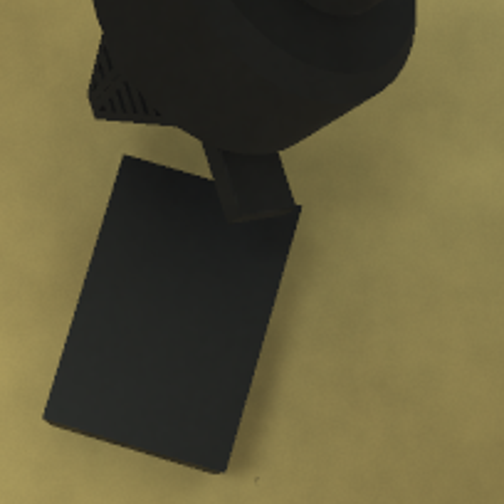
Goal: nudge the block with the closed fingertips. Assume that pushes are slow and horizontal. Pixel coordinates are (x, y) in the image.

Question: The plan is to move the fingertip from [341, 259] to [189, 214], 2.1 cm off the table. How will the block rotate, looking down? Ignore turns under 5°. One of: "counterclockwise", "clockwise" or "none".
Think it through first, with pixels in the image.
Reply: In the image, it goes mostly left.
The center of mass is at [170, 321].
The push's line passes above the center of mass.
Pushing left, above the center of mass, turns it counterclockwise.
Answer: counterclockwise
